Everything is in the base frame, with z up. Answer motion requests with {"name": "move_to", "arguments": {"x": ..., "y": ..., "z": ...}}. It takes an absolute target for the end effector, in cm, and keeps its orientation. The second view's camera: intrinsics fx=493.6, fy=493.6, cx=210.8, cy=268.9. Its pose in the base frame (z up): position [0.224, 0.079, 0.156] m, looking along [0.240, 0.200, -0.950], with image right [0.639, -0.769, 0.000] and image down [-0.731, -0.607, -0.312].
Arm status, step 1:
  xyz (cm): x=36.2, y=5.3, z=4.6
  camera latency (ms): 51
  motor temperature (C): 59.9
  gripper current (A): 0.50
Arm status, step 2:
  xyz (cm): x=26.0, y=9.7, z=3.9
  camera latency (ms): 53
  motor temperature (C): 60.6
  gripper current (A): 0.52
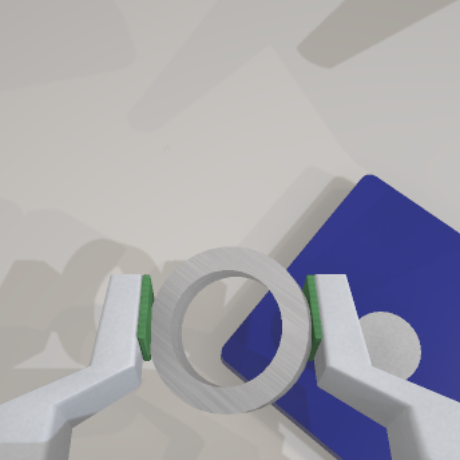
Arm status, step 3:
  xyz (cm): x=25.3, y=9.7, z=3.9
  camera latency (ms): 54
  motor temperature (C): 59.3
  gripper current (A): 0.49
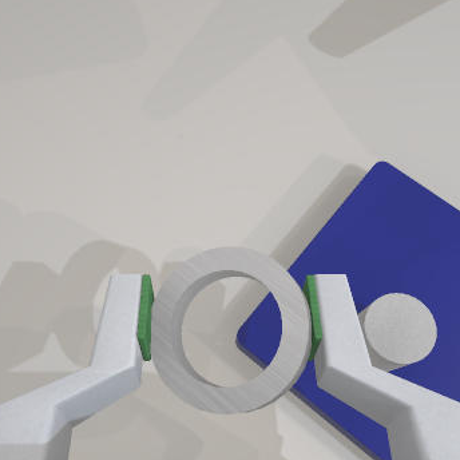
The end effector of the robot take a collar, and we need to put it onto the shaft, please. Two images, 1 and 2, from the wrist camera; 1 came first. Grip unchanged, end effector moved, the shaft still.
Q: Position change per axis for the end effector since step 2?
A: x=-0.7, y=0.0, z=0.0
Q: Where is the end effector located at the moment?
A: x=25.3, y=9.7, z=3.9
